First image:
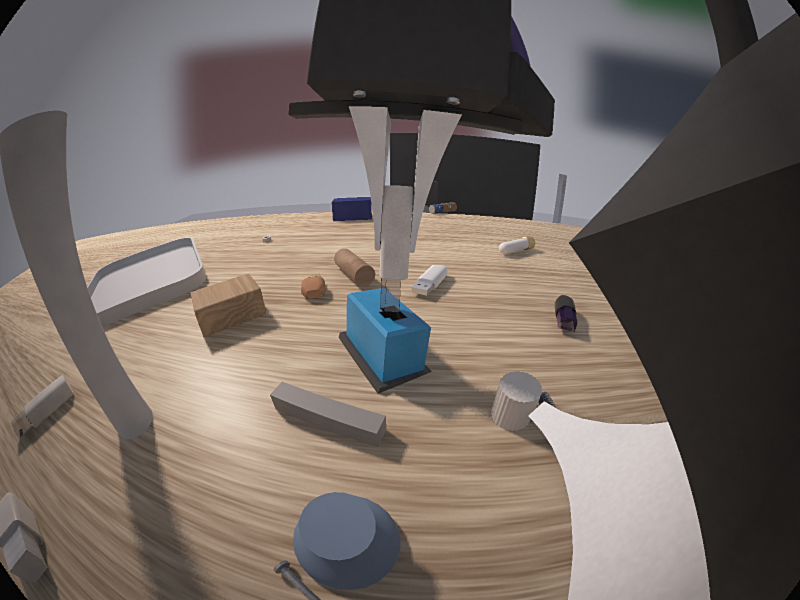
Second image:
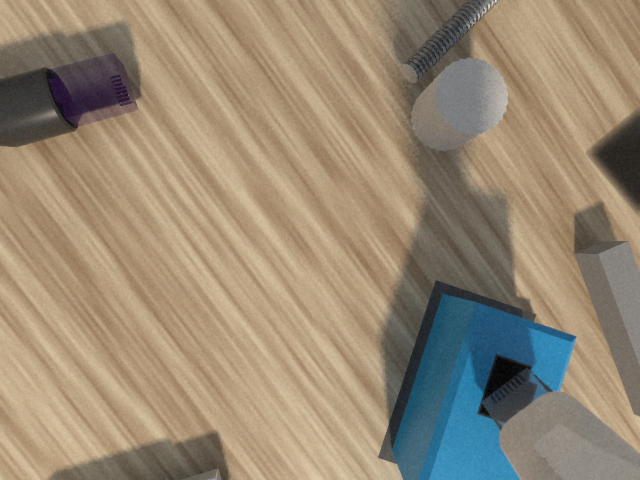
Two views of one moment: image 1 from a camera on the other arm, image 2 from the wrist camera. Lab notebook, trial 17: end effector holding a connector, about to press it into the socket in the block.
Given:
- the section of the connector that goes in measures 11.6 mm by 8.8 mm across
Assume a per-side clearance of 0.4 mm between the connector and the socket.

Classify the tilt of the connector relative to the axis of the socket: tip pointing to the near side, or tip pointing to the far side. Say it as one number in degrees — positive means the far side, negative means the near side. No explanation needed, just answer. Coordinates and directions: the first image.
-8
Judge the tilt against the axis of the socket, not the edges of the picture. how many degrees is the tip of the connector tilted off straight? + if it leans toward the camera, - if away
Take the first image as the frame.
+8°
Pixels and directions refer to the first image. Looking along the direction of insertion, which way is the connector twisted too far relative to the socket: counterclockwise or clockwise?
clockwise
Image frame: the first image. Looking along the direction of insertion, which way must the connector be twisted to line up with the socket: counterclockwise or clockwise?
counterclockwise
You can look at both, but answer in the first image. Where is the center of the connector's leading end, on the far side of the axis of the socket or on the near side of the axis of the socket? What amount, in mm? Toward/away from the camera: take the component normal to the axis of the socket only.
0.2 mm to the near side
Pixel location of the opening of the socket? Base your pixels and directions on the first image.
[393, 312]
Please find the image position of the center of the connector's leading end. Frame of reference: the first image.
[392, 307]
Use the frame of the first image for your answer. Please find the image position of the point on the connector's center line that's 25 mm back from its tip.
[395, 254]
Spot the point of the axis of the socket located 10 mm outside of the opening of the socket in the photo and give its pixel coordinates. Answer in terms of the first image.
[395, 293]
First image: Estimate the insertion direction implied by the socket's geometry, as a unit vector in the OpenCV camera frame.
[-0.10, 0.90, 0.43]
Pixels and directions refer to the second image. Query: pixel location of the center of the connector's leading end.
[513, 396]
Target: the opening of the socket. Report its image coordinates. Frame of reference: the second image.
[504, 389]
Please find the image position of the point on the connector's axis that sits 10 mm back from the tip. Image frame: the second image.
[534, 420]
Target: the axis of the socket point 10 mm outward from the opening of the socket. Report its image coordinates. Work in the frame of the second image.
[527, 405]
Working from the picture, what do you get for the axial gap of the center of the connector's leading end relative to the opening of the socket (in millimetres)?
2.8
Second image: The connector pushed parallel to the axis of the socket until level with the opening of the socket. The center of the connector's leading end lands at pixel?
[507, 392]
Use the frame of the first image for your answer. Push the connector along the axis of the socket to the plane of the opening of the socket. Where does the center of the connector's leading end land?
[391, 312]
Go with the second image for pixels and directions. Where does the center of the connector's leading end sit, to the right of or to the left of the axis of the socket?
right
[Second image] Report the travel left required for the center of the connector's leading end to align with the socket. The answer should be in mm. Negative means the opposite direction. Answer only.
0.6
